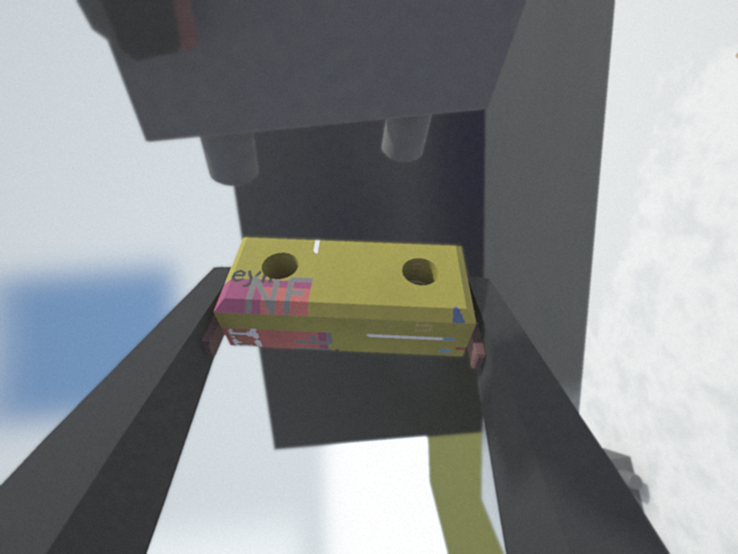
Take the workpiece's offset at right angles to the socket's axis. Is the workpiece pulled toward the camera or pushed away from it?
pushed
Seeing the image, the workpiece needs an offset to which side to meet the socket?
The right
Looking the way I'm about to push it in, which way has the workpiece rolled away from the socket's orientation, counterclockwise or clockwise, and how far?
Counterclockwise, 24°.
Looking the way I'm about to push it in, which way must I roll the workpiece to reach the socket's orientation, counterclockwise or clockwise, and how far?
Clockwise, 24°.
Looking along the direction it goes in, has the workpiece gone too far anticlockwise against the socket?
Yes
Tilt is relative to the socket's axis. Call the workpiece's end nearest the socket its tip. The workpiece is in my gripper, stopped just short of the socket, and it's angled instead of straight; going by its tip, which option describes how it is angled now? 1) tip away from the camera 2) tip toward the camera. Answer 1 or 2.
1
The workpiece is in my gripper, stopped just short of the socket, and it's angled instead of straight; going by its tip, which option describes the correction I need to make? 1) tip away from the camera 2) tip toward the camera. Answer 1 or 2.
2
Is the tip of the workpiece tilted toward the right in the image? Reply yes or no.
no
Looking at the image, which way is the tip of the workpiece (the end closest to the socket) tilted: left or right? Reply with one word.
left
